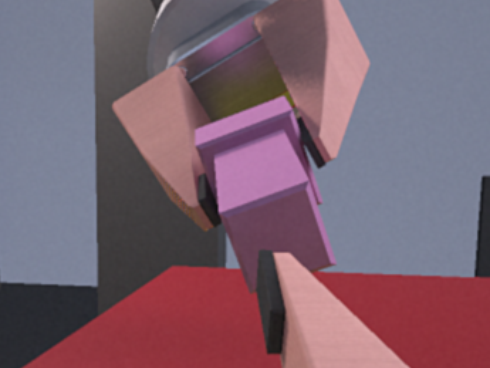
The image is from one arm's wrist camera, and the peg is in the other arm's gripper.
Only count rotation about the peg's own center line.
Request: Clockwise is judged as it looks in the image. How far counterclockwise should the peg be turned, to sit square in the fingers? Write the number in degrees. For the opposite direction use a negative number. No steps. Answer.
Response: +10.4
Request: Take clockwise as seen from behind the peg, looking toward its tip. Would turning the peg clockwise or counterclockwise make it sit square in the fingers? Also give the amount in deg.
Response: clockwise, 10.4°
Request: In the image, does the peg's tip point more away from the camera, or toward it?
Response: toward
